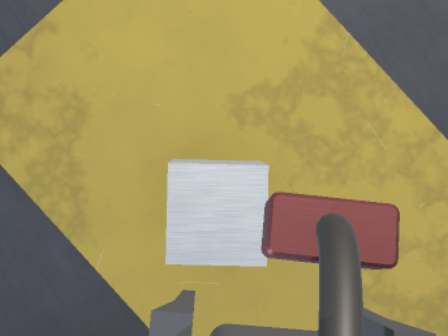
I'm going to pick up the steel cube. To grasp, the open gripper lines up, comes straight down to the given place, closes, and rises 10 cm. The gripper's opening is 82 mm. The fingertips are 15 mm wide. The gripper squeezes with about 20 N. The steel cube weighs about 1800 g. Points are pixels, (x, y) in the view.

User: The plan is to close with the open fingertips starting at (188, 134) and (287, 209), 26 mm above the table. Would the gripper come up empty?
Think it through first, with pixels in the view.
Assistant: Way in: clear.
The fingers overlap it by 36 mm from their tips.
They meet a corner or a slope.
That's too steep for friction to hold.
Answer: Yes
